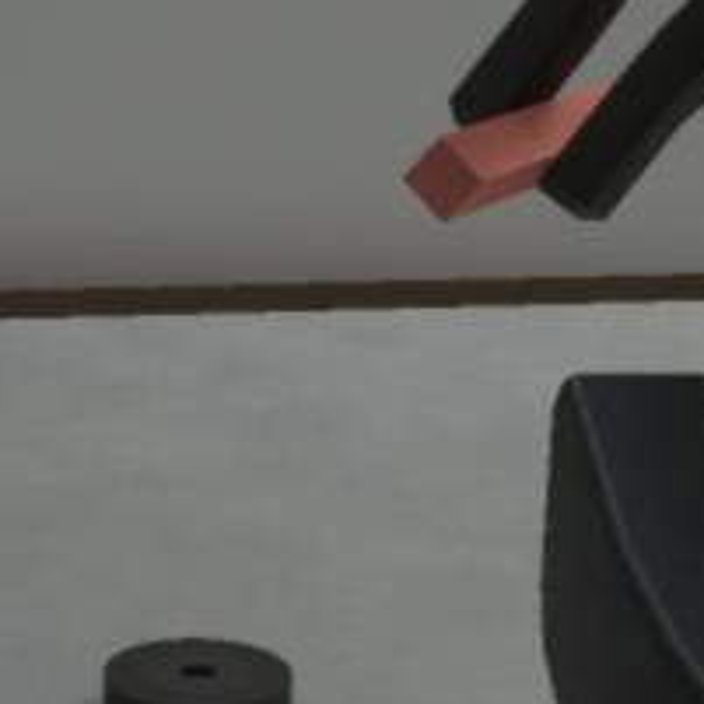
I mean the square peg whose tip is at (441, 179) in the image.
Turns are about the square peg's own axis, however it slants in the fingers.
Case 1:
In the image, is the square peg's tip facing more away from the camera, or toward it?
toward
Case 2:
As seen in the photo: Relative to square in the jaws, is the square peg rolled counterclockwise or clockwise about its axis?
clockwise
